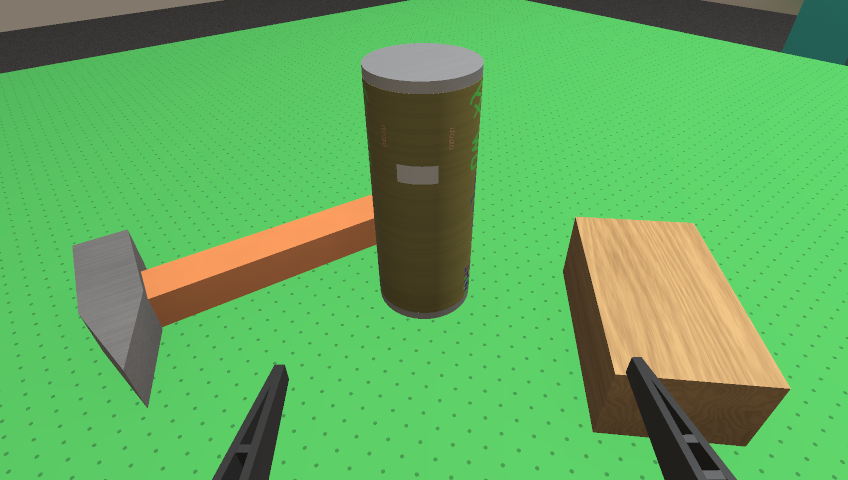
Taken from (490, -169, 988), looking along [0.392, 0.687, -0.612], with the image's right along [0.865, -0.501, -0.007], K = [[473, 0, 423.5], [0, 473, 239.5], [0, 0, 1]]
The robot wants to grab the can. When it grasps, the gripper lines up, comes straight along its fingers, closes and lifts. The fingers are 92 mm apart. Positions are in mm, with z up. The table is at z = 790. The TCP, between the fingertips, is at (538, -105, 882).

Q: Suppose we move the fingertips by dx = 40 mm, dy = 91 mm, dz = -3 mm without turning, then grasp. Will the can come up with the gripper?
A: No
